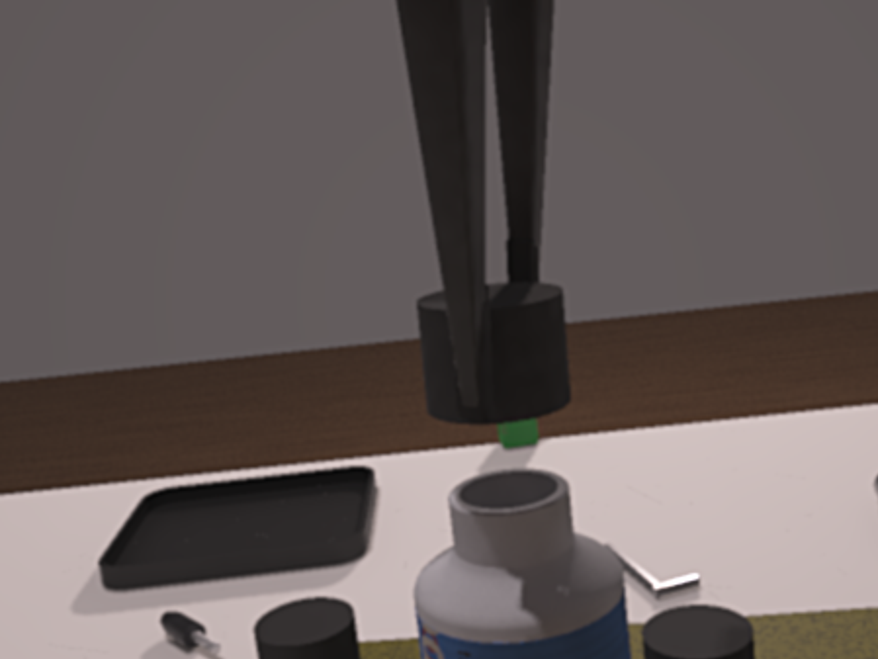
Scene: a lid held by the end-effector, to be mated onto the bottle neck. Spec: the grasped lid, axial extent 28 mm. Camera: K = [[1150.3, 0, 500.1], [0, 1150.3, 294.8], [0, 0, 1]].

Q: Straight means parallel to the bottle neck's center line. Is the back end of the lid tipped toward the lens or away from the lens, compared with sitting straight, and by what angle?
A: Away from the lens, 1.7°
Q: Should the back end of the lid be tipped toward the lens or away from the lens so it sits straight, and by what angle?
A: Toward the lens, 1.7°
